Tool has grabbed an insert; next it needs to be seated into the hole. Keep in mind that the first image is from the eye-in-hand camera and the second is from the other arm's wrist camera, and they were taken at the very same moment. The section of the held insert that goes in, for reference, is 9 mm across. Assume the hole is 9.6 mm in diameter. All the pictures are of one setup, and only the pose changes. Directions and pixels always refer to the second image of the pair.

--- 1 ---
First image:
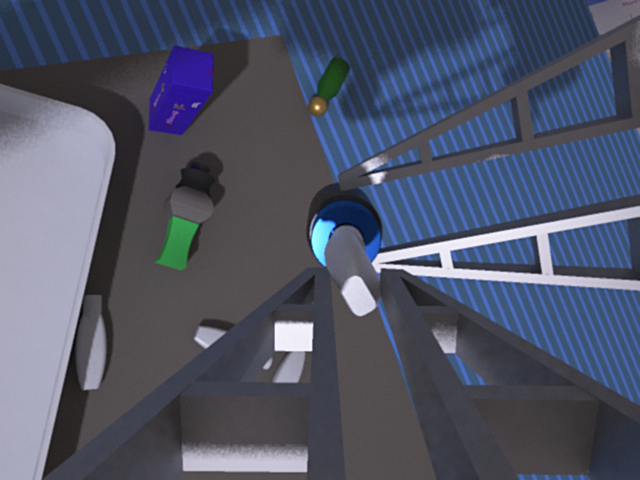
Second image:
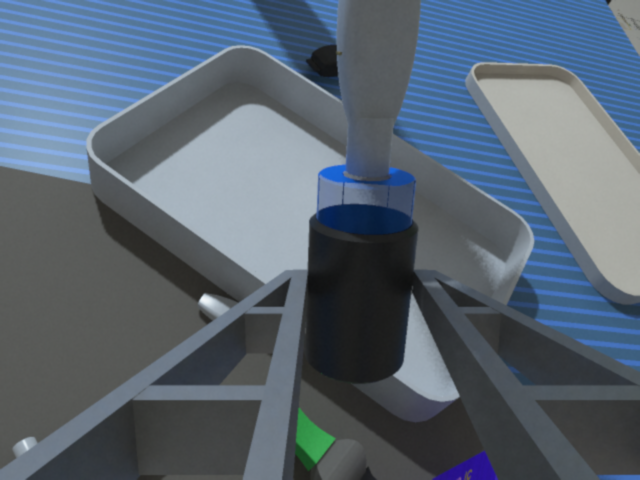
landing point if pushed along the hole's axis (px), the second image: [367, 174]

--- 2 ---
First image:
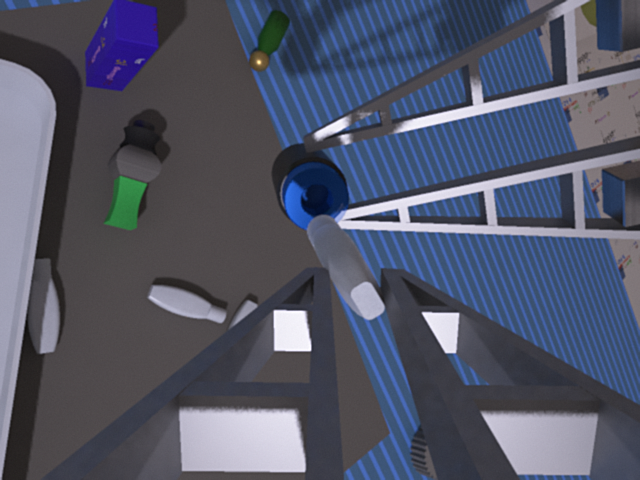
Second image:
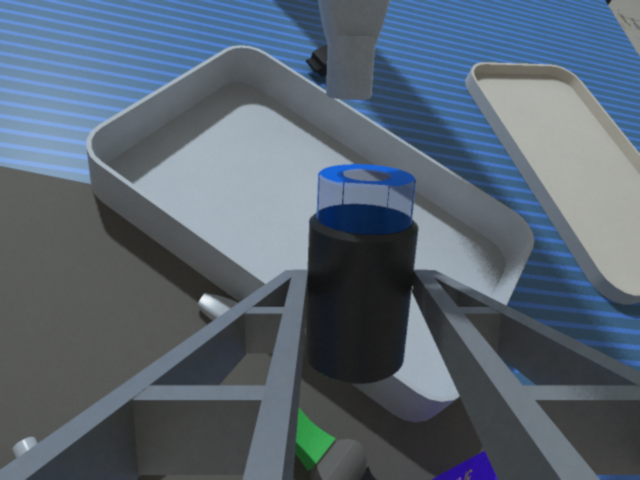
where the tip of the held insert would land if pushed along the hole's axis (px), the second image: [344, 172]

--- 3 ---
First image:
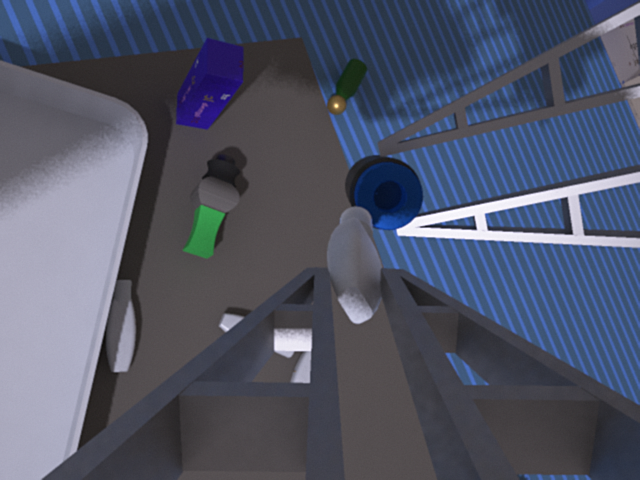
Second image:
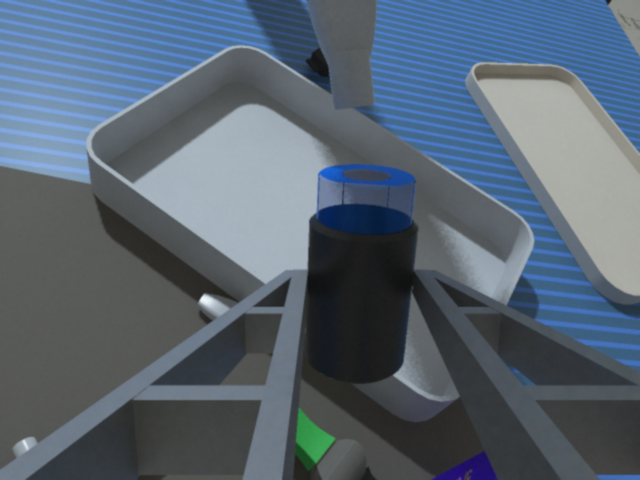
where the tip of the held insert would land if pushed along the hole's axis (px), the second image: [351, 161]
